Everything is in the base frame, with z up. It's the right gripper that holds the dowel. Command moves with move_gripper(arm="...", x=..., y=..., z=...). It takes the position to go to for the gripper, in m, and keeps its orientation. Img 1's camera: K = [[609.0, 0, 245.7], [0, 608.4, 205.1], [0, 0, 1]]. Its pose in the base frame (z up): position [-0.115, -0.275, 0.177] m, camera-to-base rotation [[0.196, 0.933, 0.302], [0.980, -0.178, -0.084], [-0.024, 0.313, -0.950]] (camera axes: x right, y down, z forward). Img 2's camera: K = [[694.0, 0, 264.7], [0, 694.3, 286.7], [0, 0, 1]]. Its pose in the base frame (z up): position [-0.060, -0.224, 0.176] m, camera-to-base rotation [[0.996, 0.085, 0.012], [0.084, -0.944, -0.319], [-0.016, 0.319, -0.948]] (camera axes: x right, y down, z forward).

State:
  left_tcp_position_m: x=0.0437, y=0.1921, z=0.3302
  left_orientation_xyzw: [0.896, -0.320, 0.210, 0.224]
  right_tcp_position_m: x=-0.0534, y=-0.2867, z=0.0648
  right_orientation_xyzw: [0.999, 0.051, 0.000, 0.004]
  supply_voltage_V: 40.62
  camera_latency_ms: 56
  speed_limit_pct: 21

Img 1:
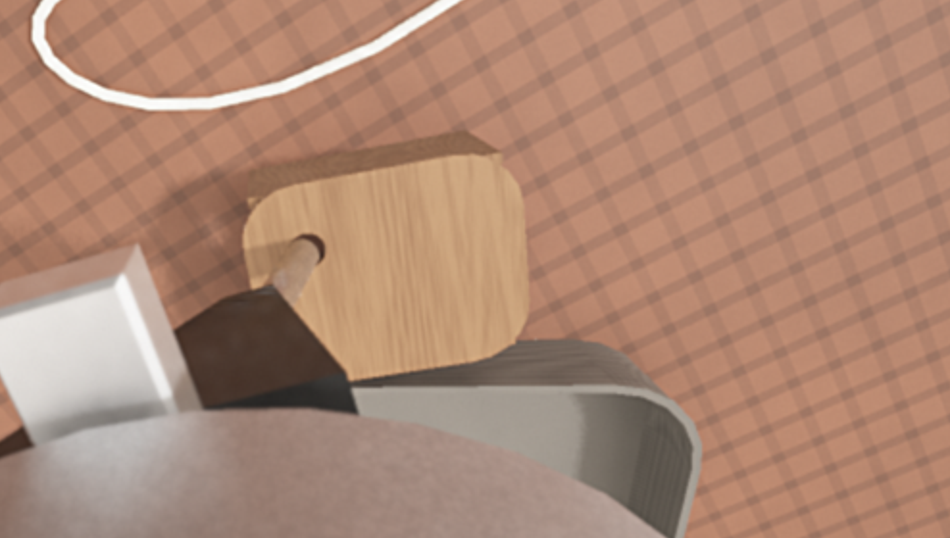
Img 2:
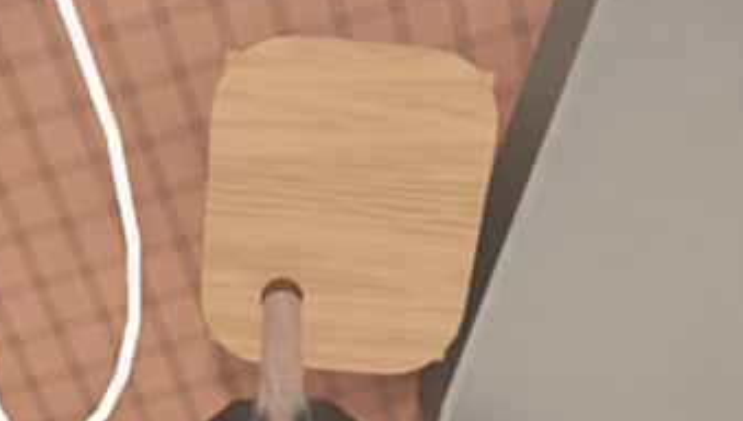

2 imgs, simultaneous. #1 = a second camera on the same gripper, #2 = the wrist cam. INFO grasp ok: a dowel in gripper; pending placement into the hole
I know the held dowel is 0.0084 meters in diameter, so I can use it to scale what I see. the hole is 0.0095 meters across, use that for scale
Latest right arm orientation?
[0.999, 0.051, 0.000, 0.004]

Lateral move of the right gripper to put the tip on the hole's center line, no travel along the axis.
move_gripper(arm="right", x=-0.0535, y=-0.2854, z=0.0648)

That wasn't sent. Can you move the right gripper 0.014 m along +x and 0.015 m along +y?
move_gripper(arm="right", x=-0.0394, y=-0.2717, z=0.0648)
